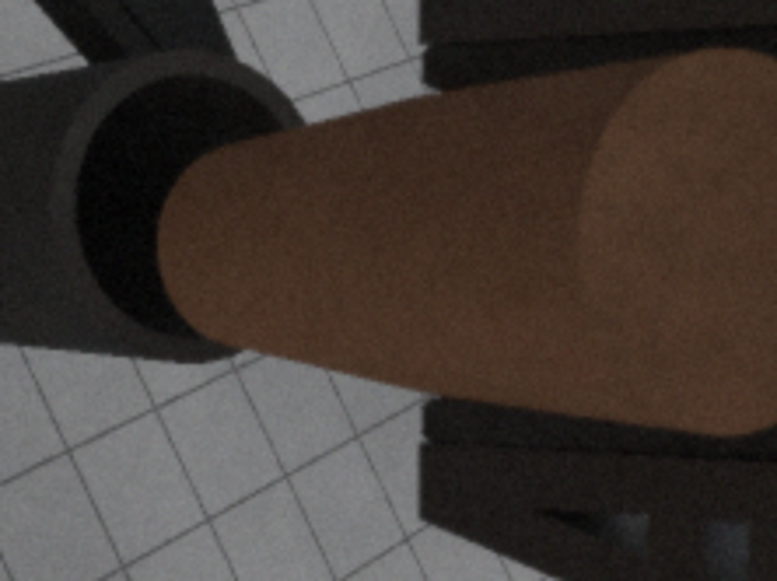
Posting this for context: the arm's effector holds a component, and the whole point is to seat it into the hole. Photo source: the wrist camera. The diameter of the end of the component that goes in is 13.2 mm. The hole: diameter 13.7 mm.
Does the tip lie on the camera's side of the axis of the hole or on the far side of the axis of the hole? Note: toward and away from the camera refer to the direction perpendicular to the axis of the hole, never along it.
Far side
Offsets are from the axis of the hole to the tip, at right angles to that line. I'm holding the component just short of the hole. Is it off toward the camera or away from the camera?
It's off away from the camera.
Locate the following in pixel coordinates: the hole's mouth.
(194, 206)
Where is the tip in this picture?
(248, 245)
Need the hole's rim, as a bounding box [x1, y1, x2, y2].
[75, 74, 307, 338]
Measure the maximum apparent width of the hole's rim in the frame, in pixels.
264
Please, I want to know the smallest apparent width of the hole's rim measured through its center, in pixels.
231
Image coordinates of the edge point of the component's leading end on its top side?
(246, 143)
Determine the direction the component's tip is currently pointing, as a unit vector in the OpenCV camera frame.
[-0.49, -0.01, 0.87]
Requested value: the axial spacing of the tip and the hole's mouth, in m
0.0020
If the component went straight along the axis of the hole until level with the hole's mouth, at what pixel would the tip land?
(229, 245)
